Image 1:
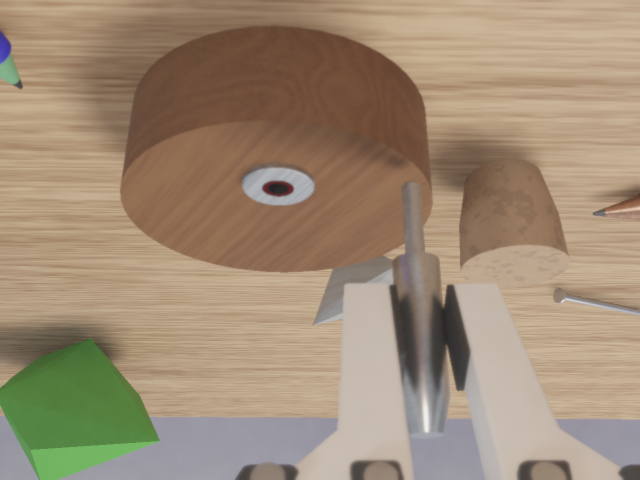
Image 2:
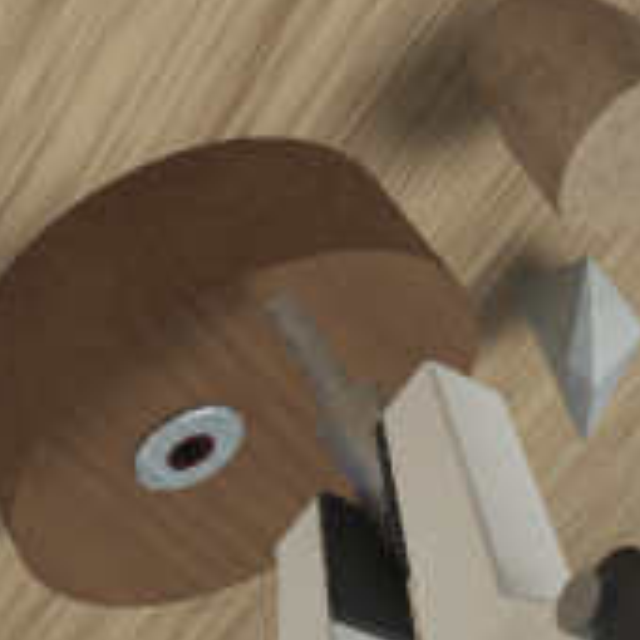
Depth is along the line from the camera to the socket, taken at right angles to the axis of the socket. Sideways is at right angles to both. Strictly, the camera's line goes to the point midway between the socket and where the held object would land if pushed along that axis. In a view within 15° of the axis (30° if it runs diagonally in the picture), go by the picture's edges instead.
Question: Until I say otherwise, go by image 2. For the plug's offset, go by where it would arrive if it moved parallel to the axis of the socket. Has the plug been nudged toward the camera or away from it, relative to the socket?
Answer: Toward it

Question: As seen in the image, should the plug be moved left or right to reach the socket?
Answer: Left
